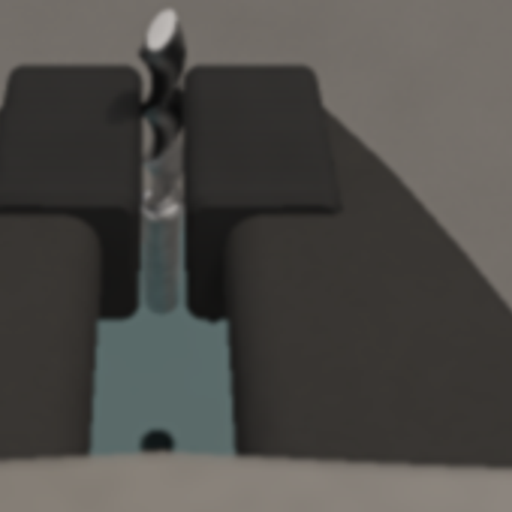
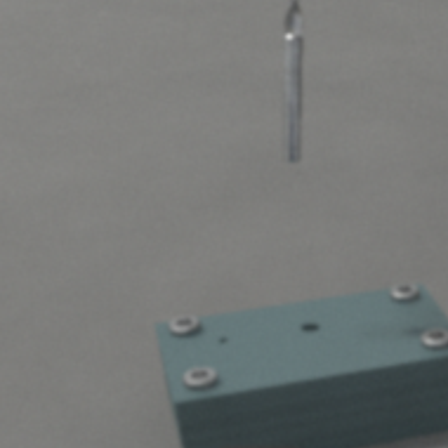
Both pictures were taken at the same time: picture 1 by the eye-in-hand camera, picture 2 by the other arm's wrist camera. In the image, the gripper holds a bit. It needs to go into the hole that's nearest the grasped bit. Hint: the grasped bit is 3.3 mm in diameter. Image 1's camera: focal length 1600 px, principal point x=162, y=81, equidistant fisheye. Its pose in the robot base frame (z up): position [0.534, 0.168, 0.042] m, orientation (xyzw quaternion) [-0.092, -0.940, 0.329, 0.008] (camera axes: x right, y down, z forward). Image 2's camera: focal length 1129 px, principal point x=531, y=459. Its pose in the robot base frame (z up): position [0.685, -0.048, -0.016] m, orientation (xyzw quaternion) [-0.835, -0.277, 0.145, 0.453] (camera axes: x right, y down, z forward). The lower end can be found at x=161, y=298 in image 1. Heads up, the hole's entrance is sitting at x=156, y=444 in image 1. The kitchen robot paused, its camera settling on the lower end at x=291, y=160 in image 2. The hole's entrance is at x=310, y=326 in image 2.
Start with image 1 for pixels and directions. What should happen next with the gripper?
Swing the bit's top 10° farther from the camera, pivoting on its lower end. Shift the bit 2 mm left and 1 mm farther from the camera. Then push it straight in.
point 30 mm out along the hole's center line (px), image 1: x=141, y=308
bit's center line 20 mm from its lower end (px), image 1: x=161, y=211
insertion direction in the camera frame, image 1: [0.05, 0.62, 0.78]
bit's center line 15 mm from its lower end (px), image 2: x=292, y=77
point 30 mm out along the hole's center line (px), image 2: x=294, y=182
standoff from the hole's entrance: 33 mm
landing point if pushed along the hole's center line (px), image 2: x=309, y=321
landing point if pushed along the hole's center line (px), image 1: x=175, y=452
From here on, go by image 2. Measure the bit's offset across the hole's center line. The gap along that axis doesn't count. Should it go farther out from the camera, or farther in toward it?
Farther in toward the camera, 2 mm.
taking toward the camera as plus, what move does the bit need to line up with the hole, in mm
+2 mm
